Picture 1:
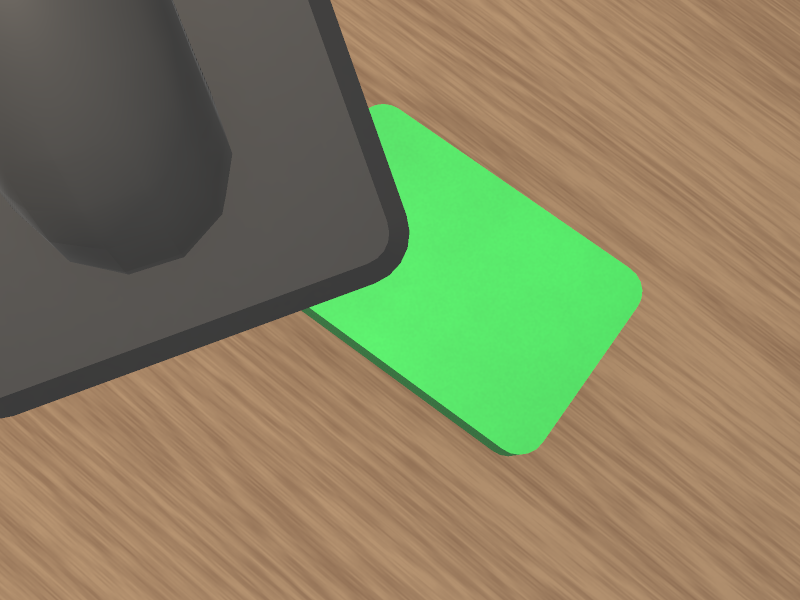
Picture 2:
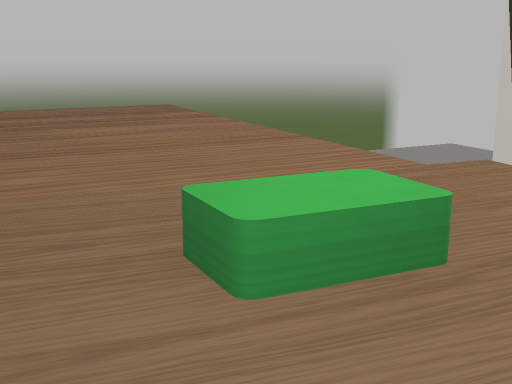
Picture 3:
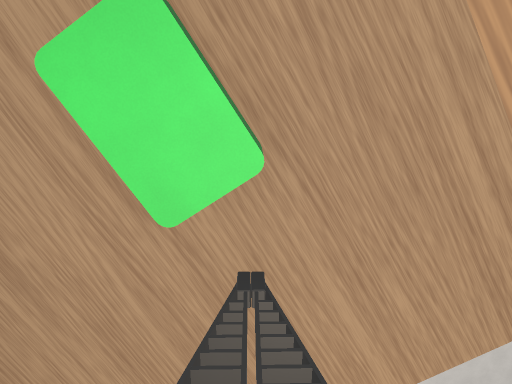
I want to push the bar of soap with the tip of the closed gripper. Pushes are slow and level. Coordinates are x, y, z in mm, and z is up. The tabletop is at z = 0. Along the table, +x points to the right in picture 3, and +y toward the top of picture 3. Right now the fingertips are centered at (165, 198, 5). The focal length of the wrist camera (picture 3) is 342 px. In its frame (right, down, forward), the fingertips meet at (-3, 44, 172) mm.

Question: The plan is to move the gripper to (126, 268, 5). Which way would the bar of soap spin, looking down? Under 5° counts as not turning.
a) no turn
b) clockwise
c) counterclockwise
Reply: b

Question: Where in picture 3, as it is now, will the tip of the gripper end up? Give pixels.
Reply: (162, 140)

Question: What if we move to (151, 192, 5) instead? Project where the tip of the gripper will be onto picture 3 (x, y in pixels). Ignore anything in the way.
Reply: (224, 289)

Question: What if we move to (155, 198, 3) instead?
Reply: (231, 276)

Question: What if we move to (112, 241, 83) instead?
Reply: (37, 294)

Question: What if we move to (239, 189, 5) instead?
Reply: (394, 294)
